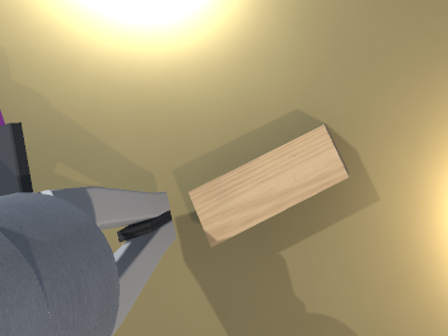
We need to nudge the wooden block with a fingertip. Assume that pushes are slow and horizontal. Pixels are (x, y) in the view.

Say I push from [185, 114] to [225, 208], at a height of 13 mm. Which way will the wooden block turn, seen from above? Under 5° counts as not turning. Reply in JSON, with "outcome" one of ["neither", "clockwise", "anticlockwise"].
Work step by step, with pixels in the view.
In the view, it goes mostly down.
The center of mass is at [272, 180].
The push's line passes left of the center of mass.
Pushing down, left of the center of mass, turns it counterclockwise.
Answer: {"outcome": "anticlockwise"}
